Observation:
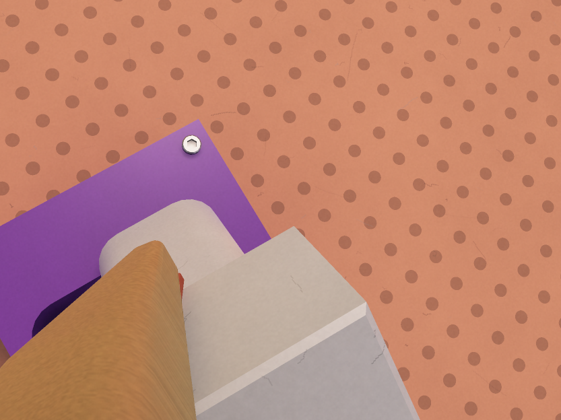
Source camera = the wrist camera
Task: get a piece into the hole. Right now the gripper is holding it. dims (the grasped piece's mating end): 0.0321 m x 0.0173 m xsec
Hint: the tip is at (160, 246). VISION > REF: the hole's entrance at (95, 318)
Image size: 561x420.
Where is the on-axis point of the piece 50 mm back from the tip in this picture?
(206, 345)

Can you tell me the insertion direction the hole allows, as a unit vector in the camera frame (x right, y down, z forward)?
[-0.16, 0.21, 0.96]

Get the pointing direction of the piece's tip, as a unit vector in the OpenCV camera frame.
[-0.30, -0.30, 0.91]

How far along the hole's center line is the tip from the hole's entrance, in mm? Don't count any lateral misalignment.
Hard to tell from nearly end-on: probably 0 to 16 mm. A side view would settle it.

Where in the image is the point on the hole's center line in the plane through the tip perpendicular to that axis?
(93, 317)

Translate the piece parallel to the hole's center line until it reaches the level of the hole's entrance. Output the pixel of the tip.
(159, 250)

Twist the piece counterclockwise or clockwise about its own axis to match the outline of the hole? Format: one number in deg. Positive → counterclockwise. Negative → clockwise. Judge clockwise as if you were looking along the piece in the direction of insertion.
0

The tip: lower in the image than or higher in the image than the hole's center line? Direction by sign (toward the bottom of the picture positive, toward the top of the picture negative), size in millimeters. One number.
-17.7

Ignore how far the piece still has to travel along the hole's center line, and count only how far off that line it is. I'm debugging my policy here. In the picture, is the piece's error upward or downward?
Upward

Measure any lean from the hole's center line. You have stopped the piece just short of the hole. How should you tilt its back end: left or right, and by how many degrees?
Left, 9°

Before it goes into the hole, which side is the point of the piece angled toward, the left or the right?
It's angled toward the left.

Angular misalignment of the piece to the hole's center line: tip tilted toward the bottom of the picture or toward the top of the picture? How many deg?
Up, 29 deg

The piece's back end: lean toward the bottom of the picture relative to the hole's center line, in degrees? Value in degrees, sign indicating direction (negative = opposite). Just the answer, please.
29
